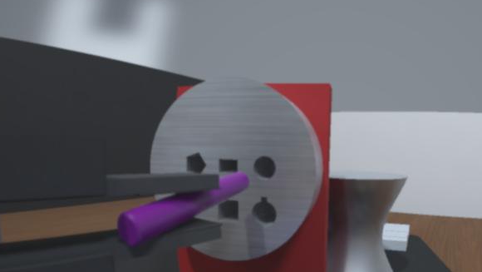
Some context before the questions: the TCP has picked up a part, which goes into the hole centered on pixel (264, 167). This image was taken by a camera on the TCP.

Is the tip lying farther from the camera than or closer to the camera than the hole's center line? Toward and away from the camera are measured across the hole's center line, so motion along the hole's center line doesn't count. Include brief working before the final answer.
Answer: Tip at [240, 181], hole at [264, 167]
Gap along the axis ≈ 12.0 mm
Pushed straight in, it lands at [248, 179]
Its miss has a component of 18.1 px farther from the camera
Scale that way ≈ 1.72 px/mm
Offset = 18.1 / 1.72 = 10.5 mm
Answer: Farther
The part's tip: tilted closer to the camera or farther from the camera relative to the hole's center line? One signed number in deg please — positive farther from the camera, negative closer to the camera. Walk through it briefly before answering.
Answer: Tip at [240, 181]
50 mm back along its center line: [184, 205]
If it were straight, that would be at [191, 194]
The difference has a component of 9.7 px farther from the camera
At about 2.23 px/mm, that's 9.7 / 2.23 = 4.3 mm
Its tail end leans asin(4.3 / 50) = 5° that way, so its tip points closer to the camera
Answer: -5
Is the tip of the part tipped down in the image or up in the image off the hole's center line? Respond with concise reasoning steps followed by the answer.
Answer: Tip at [240, 181]
50 mm back along its center line: [184, 205]
If it were straight, that would be at [191, 194]
The difference has a component of 9.0 px down in the image
At about 2.77 px/mm, that's 9.0 / 2.77 = 3.2 mm
Its tail end leans asin(3.2 / 50) = 4° that way, so its tip points up in the image
Answer: Up
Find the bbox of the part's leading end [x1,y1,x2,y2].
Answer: [232, 173, 248, 190]
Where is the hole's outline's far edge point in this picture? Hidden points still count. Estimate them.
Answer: [253, 170]
